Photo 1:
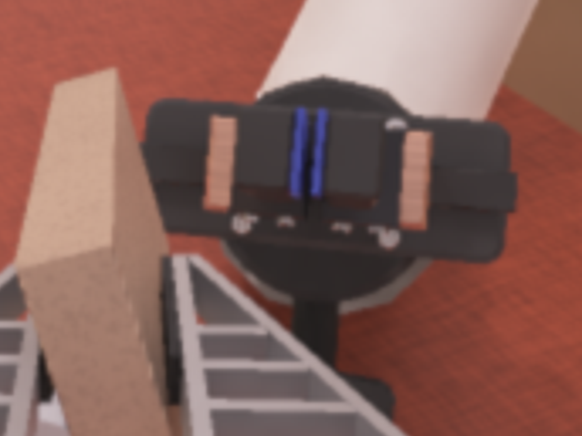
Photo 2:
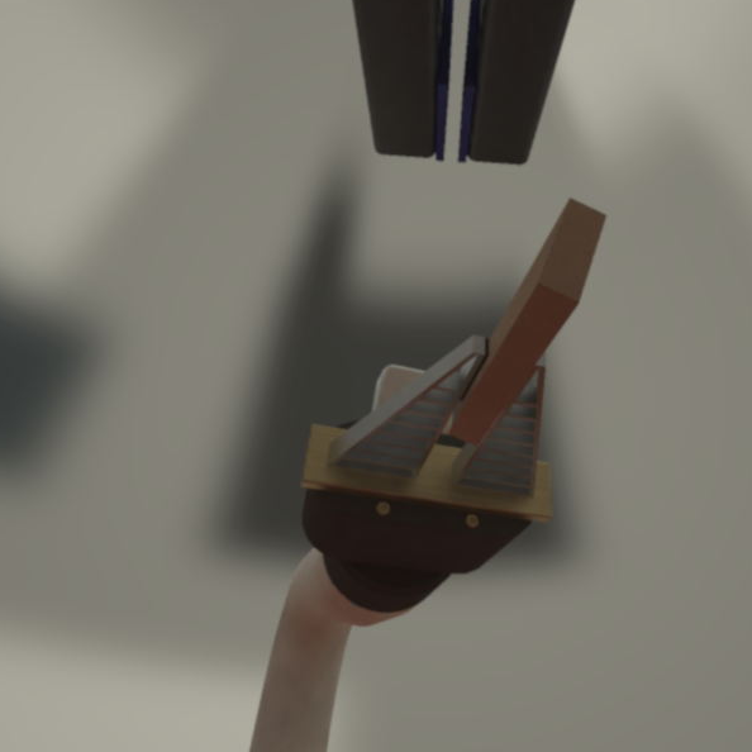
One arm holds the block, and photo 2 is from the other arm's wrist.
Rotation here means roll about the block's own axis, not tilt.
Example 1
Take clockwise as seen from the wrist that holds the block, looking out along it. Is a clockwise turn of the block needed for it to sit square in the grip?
yes
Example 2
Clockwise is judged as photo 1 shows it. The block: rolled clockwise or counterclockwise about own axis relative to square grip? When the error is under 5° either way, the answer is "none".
counterclockwise
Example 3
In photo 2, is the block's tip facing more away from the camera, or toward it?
toward
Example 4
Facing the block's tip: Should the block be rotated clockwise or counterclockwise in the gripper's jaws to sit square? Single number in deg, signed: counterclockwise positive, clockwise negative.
+17.1
